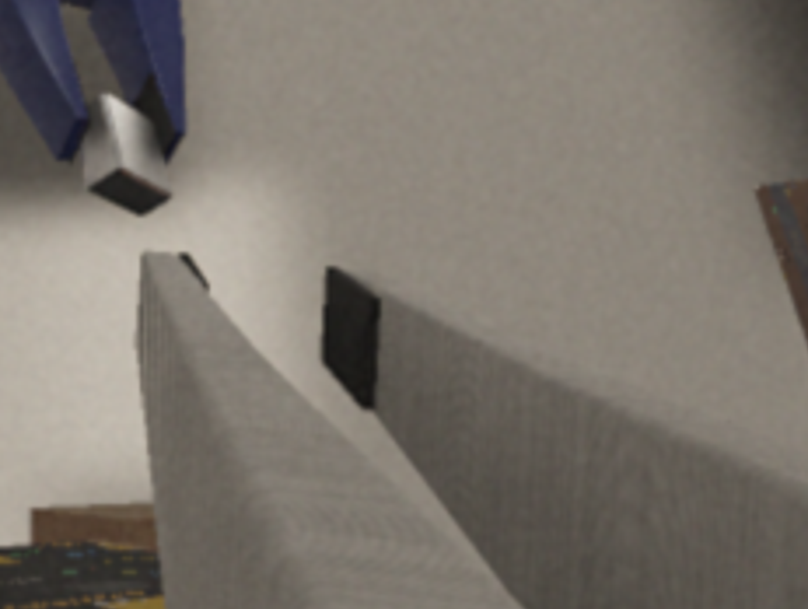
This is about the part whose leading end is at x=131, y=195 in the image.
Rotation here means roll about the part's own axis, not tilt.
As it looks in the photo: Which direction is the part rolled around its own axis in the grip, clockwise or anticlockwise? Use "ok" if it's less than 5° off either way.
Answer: Clockwise
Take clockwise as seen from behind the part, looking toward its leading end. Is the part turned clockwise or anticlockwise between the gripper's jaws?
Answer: Anticlockwise
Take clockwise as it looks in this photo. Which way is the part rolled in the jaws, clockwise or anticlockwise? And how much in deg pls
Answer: 25° clockwise
